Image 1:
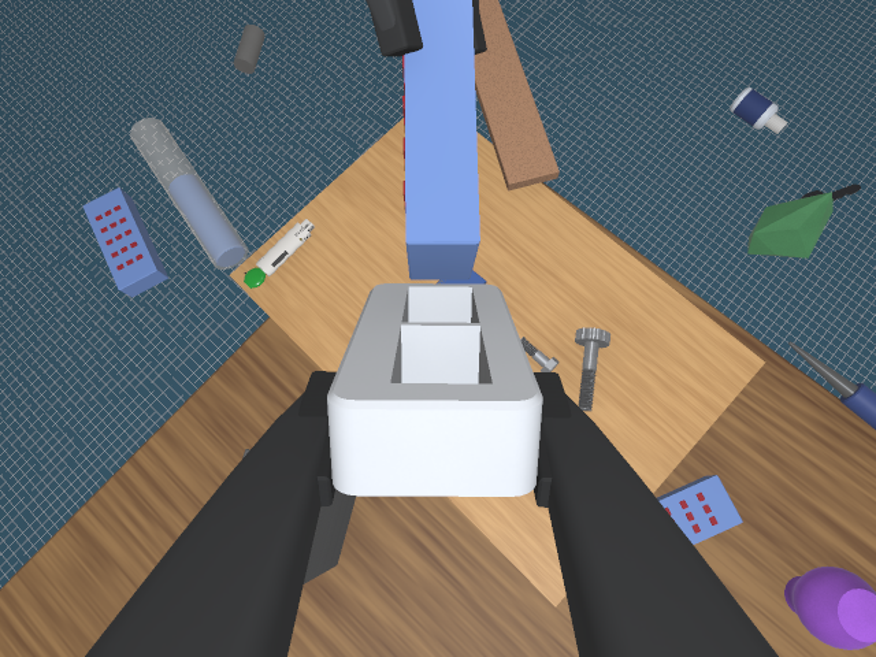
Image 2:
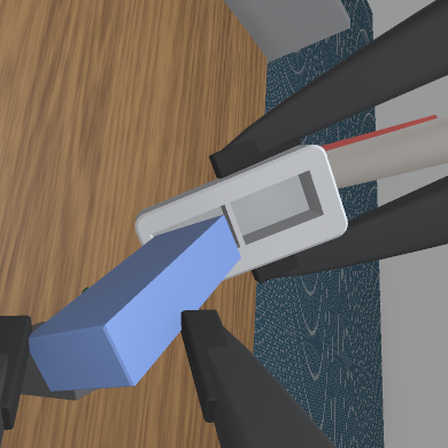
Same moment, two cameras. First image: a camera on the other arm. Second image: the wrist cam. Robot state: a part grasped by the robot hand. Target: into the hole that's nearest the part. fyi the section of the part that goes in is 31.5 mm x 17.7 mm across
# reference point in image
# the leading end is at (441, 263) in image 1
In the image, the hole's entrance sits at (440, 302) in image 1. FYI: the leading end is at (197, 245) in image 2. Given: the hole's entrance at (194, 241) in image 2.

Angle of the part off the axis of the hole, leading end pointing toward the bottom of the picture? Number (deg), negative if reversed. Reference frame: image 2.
-13
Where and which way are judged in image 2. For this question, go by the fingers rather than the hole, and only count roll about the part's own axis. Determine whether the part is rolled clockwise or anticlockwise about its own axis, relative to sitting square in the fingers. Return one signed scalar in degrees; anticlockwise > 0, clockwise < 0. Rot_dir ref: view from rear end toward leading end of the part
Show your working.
Across its leading end, its midline runs from (189, 226) to (205, 264)
Square in the fingers, that would run from (198, 226) to (195, 264)
So it's rolled about 28° anticlockwise
Answer: 28
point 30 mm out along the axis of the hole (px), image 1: (441, 189)
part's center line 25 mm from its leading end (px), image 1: (439, 176)
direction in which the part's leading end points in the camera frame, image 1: [0.02, 0.98, -0.20]
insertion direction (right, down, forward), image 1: [-0.01, 0.94, 0.33]
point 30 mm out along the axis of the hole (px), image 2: (202, 256)
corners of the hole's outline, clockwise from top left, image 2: (149, 234), (224, 204), (240, 247), (166, 275)
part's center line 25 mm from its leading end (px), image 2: (169, 272)
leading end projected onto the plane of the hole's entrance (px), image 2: (194, 240)
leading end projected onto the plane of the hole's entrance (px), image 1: (441, 302)
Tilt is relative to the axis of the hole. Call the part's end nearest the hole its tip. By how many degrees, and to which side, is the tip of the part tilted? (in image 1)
2° to the right
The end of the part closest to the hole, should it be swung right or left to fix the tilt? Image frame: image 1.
It should be swung left.
